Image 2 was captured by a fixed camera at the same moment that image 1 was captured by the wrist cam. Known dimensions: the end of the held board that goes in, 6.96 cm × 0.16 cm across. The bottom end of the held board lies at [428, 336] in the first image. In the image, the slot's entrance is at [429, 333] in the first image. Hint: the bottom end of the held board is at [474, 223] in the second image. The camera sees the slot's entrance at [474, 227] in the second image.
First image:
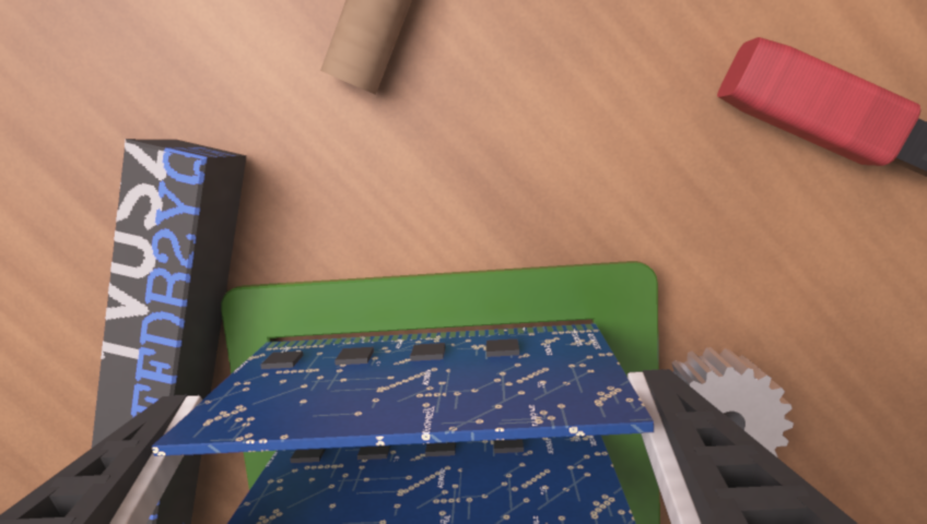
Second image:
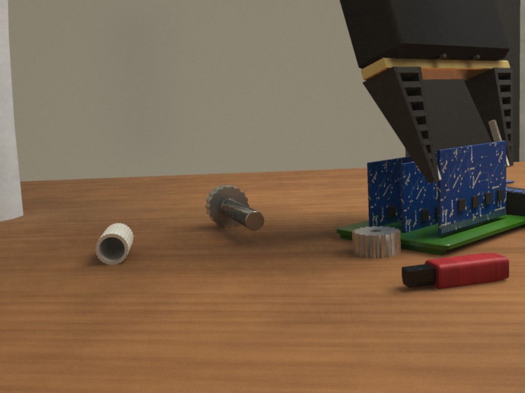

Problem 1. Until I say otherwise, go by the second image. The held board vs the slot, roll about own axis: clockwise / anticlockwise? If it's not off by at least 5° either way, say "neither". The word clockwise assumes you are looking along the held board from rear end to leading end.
neither

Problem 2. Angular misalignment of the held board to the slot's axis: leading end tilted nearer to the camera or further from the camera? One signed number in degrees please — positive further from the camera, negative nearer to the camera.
-0.1

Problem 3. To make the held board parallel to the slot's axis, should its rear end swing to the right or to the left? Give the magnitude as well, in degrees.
0.1° left
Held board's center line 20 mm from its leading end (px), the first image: [418, 372]
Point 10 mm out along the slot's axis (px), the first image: [425, 349]
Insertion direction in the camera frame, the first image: [0.04, -0.20, 0.98]
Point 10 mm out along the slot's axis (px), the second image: [474, 209]
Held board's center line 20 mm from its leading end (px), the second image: [474, 189]
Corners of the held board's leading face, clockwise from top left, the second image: [439, 233], [502, 214], [504, 215], [442, 234]
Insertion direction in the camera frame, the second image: [0.06, 0.99, 0.14]
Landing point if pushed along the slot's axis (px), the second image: [474, 227]
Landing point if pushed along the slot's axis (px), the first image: [429, 333]
